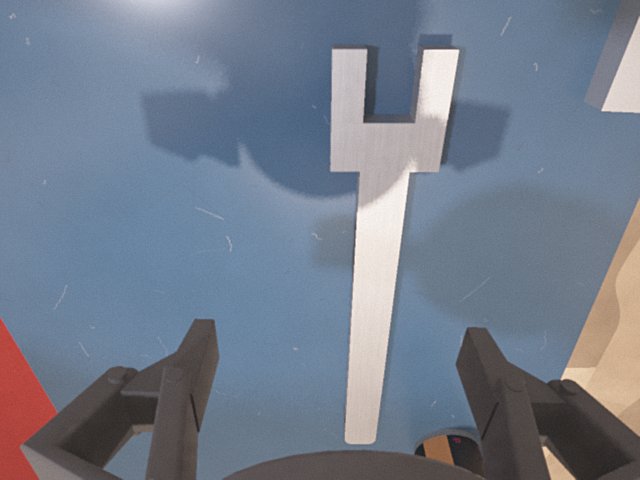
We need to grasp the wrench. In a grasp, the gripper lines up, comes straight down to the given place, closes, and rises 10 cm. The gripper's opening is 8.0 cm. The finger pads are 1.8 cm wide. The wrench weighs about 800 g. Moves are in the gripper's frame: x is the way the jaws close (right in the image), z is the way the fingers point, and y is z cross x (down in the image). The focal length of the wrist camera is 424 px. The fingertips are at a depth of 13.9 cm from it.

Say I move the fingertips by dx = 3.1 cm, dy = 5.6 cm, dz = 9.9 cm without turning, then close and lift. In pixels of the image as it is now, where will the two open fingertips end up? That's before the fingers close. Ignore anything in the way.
[313, 283] and [447, 287]

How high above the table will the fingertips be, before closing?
0.4 cm

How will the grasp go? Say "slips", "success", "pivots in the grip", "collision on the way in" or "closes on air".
success

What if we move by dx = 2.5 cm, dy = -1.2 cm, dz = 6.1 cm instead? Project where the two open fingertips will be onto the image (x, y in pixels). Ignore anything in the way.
[302, 216] and [486, 222]

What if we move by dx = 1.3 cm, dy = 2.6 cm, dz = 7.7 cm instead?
[278, 263] and [434, 268]
